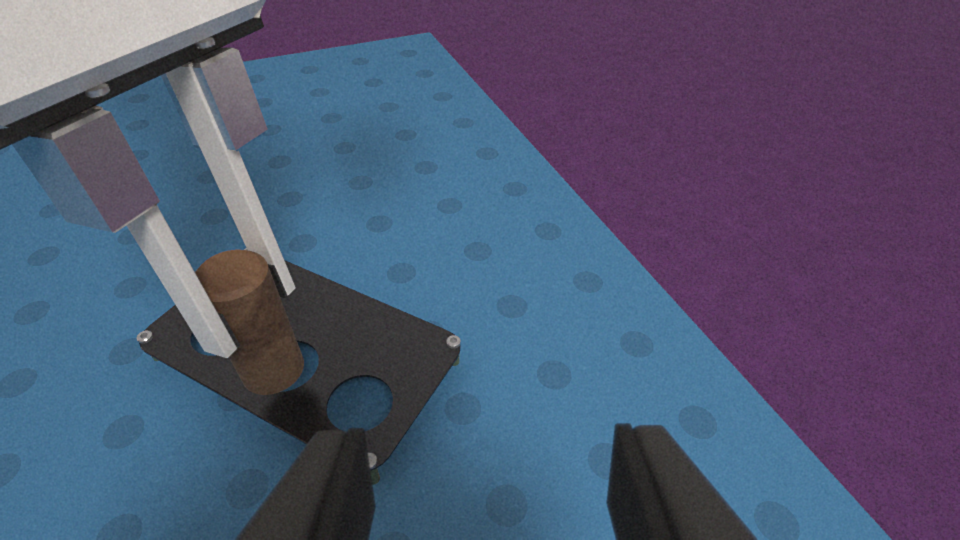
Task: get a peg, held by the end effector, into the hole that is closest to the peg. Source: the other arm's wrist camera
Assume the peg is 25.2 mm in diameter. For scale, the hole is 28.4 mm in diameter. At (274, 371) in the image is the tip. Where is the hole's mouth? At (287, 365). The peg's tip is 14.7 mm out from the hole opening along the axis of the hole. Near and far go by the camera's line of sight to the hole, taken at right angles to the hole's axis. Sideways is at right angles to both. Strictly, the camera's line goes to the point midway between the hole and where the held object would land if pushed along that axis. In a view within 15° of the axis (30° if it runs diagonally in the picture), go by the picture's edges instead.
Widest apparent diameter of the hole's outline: 66 px
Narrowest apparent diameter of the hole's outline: 48 px
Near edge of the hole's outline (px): (297, 387)
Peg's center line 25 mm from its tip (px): (257, 334)
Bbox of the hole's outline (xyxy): [254, 340, 318, 391]
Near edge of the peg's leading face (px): (282, 389)
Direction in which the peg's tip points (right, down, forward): [0.00, 0.71, 0.70]
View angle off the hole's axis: 39 degrees
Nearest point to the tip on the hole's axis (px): (278, 345)
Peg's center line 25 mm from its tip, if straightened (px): (257, 334)
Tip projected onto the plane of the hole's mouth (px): (283, 390)

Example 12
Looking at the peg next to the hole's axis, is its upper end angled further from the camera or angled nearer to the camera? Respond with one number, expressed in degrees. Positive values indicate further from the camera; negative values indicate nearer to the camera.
0

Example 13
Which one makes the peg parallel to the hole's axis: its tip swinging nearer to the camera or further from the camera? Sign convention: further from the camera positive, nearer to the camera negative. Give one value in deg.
0

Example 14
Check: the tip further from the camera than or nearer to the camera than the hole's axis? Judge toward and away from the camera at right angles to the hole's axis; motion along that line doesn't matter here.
Nearer

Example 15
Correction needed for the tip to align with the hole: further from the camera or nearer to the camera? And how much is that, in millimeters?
12.5 mm further
